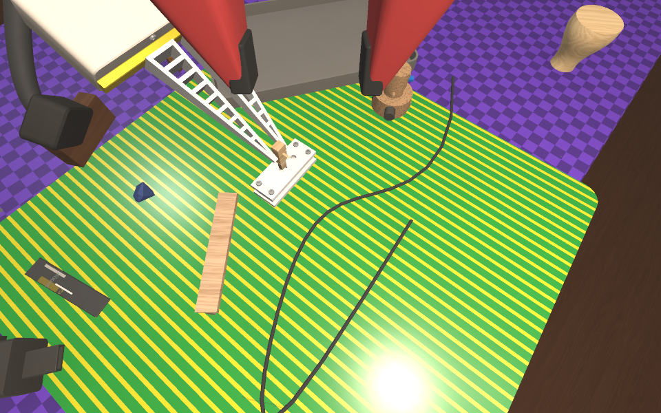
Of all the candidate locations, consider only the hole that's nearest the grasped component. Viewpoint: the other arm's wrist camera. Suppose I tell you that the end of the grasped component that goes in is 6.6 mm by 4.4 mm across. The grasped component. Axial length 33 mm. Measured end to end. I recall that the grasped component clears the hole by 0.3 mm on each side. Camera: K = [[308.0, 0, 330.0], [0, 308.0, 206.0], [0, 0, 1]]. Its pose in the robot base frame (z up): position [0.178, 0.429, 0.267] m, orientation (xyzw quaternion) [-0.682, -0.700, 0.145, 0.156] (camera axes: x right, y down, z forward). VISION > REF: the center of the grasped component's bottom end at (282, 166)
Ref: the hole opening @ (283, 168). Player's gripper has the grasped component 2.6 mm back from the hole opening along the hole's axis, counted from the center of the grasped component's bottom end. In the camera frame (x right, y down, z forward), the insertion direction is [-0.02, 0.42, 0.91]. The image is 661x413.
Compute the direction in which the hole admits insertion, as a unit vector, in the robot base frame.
[0.00, 0.00, -1.00]
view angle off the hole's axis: 32 degrees

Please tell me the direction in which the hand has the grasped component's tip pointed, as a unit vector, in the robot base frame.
[0.00, 0.00, -1.00]
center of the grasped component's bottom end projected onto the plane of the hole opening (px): (283, 168)
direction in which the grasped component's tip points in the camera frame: [-0.02, 0.42, 0.91]
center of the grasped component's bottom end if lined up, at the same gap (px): (282, 166)
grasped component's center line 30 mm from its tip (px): (278, 147)

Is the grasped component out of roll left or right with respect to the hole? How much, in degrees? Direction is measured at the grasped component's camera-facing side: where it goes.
Hard to tell from this view: somewhere between 25 degrees left and 15 degrees right. I'd look again from closer, or from another side.
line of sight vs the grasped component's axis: 33 degrees

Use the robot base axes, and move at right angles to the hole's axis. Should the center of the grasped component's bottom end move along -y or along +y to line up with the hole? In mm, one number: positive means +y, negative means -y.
0.0

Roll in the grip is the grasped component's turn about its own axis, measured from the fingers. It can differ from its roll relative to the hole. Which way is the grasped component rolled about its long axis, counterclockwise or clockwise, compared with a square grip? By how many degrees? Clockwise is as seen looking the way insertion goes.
Hard to tell from this view: probably between 18 degrees clockwise and 21 degrees counterclockwise. A closer look or another angle would help.

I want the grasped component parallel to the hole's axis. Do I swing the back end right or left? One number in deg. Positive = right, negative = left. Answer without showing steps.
0
